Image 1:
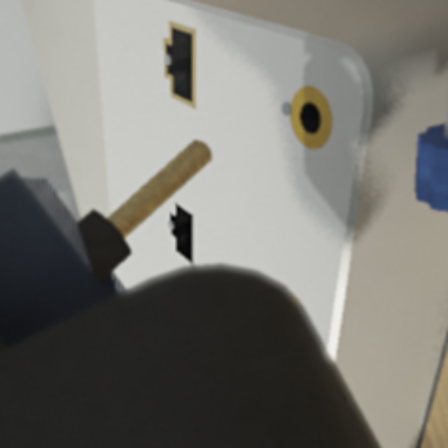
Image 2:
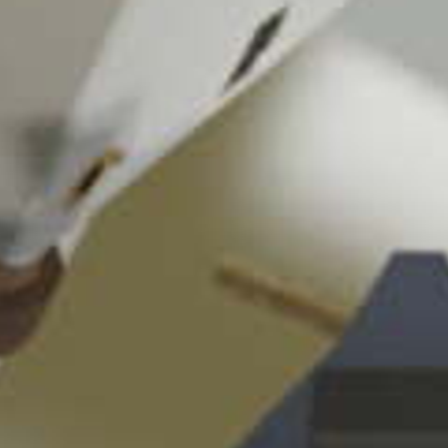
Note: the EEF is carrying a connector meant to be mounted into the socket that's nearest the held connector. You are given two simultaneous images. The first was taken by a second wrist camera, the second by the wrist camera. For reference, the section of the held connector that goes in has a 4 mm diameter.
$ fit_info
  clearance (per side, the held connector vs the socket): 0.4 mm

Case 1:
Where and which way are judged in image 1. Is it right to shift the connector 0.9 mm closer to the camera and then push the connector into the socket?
No. Swing the connector's rear end 25 degrees up in the image and 6 degrees closer to the camera, pivoting on its leading end. Then make that move, and slide it straight in.

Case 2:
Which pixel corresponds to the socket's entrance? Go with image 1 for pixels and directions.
(310, 118)

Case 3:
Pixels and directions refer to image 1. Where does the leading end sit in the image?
(205, 147)

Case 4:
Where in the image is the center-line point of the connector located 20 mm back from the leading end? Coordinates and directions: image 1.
(101, 241)

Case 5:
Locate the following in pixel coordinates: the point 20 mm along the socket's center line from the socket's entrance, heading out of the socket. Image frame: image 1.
(192, 153)

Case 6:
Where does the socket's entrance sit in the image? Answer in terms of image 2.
(90, 179)

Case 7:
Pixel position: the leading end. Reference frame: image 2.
(222, 270)

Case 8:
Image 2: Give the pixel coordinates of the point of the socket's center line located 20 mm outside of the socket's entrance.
(236, 291)

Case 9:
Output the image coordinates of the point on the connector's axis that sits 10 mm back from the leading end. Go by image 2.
(299, 303)

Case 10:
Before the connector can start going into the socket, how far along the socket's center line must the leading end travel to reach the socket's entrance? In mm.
17.3 mm

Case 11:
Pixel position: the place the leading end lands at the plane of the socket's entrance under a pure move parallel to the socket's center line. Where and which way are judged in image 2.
(95, 173)

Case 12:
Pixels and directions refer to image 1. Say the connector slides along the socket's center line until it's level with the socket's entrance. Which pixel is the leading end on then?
(306, 118)

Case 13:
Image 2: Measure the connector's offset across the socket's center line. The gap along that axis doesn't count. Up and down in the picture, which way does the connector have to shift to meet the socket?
Down

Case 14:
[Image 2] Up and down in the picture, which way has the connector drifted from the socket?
Up

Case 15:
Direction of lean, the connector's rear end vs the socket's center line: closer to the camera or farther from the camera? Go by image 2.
Closer

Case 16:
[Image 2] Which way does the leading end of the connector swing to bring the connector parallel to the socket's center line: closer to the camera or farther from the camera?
Closer
